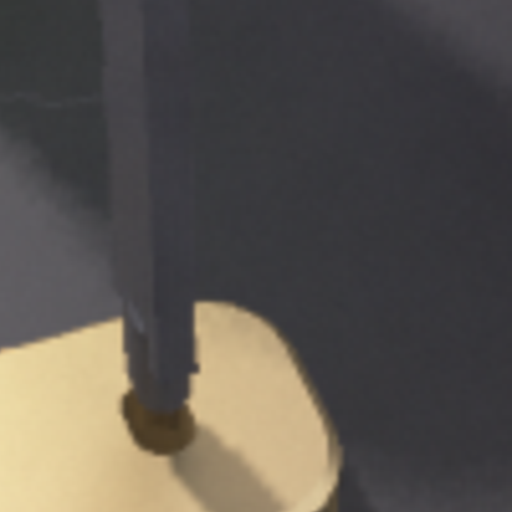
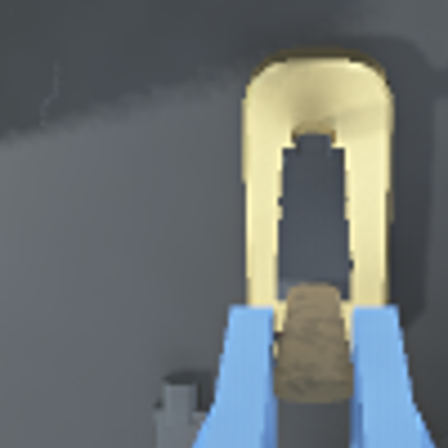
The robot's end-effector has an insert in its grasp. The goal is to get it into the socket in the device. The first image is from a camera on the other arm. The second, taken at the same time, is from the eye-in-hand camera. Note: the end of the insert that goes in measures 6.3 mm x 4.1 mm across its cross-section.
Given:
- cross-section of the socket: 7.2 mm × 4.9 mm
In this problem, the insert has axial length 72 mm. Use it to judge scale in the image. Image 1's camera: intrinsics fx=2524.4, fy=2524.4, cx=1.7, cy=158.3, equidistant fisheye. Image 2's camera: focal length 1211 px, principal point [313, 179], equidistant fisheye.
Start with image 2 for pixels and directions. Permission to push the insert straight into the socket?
Yes. It's lined up and straight, so guide it straight in.

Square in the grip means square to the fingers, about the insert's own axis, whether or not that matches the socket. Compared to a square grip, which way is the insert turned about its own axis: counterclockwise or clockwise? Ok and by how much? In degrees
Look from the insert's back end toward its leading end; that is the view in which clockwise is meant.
0°
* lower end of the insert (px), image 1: [158, 380]
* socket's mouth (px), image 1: [158, 417]
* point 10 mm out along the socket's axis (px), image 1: [155, 329]
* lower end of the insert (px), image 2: [313, 145]
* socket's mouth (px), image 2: [313, 136]
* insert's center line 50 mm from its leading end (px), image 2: [313, 291]
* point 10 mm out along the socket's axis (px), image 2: [313, 158]
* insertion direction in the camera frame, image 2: [0.00, -0.36, 0.93]
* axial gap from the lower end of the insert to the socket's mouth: 4.2 mm
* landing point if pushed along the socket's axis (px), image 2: [313, 136]
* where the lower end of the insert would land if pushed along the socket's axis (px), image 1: [159, 416]

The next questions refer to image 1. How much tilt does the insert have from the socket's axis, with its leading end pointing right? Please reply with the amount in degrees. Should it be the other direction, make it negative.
0
